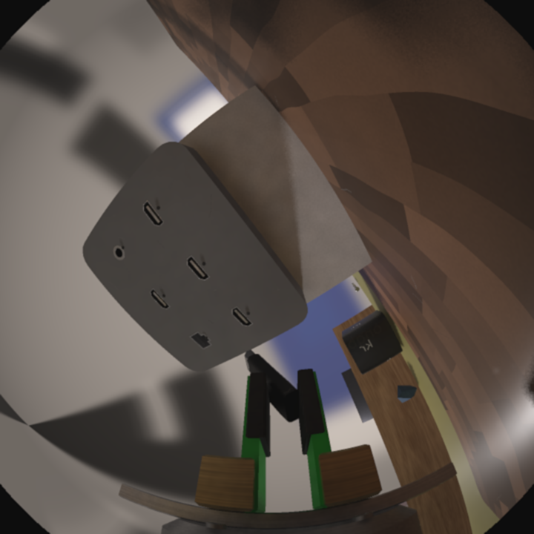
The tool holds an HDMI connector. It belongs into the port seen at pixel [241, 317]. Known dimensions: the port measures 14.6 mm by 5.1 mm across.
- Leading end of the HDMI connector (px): (249, 361)
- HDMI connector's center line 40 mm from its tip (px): (286, 400)
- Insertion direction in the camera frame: [0.00, -0.39, 0.92]
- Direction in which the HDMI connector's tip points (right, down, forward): [-0.44, -0.05, 0.90]
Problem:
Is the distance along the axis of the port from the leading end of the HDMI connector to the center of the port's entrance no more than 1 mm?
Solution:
No
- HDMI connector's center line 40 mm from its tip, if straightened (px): (244, 424)
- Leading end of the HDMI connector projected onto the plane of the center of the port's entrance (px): (251, 339)
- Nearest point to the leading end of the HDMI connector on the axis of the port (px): (237, 338)
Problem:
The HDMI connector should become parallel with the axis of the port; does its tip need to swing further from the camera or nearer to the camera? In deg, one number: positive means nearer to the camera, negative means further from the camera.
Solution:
23.7
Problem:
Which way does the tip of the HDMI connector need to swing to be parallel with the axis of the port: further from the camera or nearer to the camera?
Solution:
Nearer
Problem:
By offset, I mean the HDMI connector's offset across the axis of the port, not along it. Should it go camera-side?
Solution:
Yes.
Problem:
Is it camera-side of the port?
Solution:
No.
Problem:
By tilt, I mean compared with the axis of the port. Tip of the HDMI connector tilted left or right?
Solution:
Left
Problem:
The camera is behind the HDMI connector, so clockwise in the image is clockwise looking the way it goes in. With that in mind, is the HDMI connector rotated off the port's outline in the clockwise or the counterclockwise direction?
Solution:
It's rotated off in the clockwise direction.
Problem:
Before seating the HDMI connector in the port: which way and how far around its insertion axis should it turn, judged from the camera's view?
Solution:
counterclockwise 31.1°
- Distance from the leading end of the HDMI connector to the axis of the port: 18.1 mm
